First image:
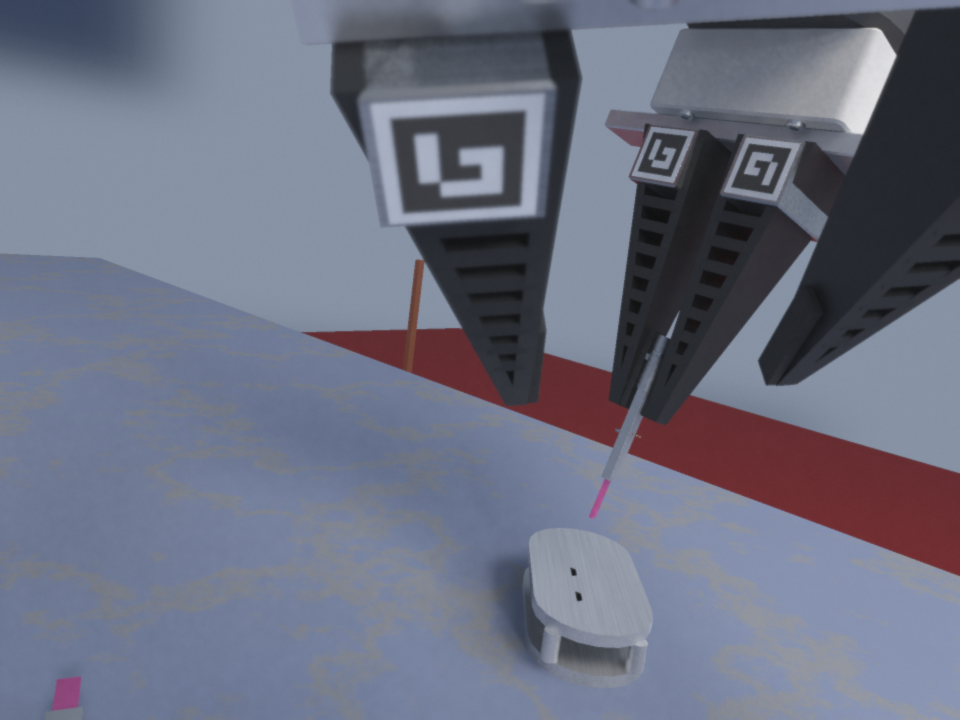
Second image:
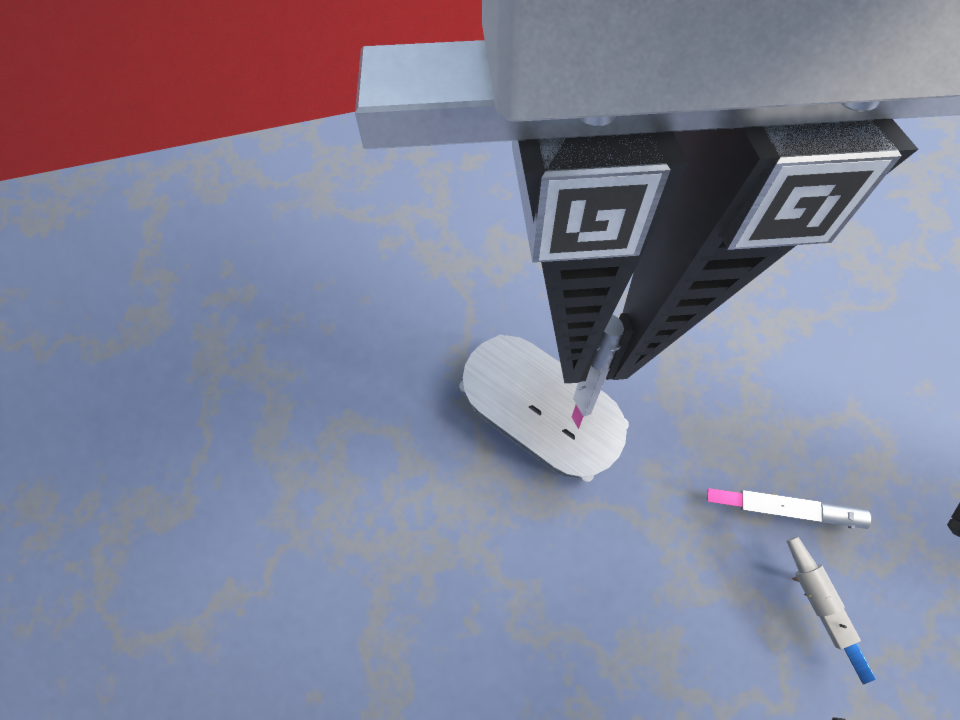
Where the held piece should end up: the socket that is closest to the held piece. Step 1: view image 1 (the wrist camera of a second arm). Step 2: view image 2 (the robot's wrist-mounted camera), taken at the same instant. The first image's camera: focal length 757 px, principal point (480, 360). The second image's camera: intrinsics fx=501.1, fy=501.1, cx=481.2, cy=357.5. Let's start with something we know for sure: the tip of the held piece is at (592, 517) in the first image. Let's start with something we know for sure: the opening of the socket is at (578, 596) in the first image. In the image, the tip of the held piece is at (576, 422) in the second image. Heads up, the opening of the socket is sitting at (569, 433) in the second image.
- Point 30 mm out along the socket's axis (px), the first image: (595, 502)
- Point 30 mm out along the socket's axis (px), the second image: (578, 420)
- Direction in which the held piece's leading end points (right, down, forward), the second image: [0.01, 0.53, 0.85]
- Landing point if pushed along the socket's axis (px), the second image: (568, 433)
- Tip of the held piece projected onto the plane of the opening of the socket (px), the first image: (578, 596)
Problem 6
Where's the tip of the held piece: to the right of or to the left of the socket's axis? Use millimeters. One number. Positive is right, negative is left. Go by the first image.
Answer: 0.0
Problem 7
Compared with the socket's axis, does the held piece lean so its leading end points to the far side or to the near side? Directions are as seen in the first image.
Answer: Near side
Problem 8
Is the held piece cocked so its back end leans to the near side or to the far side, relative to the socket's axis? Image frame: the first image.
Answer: Far side
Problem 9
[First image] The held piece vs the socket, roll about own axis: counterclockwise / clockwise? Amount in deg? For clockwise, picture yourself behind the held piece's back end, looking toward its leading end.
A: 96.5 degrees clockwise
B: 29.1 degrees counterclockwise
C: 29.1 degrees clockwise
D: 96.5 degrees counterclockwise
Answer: C
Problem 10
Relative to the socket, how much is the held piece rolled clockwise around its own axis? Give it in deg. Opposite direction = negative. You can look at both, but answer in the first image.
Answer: 29.1
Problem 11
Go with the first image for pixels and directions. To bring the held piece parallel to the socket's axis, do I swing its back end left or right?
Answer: Left
